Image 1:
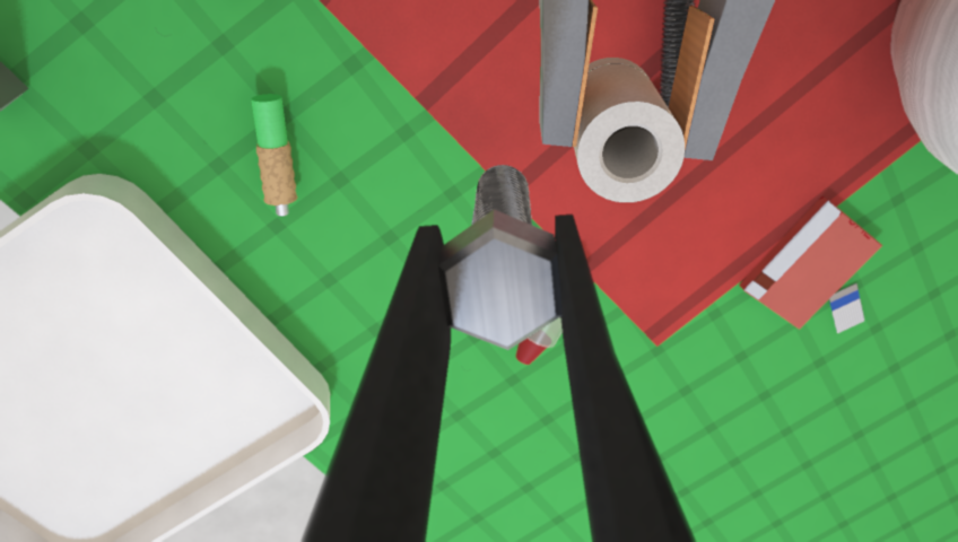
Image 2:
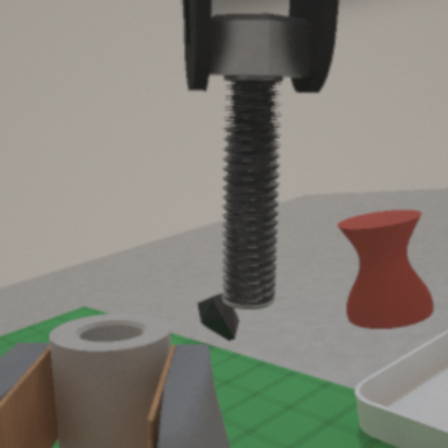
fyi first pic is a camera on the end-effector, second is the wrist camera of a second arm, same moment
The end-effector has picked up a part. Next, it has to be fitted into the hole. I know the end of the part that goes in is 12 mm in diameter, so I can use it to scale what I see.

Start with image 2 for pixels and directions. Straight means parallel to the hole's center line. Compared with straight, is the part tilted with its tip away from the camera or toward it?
It's tilted with its tip away from the camera.
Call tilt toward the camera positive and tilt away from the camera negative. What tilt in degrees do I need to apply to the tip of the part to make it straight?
+6°
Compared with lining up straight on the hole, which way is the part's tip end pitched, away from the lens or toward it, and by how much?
Away from the lens, 6°
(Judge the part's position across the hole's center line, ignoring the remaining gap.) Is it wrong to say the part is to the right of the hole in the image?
No
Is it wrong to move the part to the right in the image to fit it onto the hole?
Yes
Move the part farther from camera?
No
